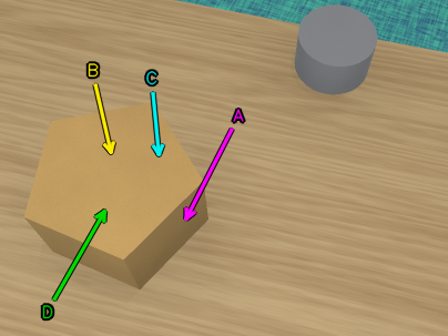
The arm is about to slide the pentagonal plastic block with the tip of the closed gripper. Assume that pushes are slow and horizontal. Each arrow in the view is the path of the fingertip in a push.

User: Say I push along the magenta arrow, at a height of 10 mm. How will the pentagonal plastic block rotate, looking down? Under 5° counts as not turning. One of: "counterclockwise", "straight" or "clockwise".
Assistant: clockwise
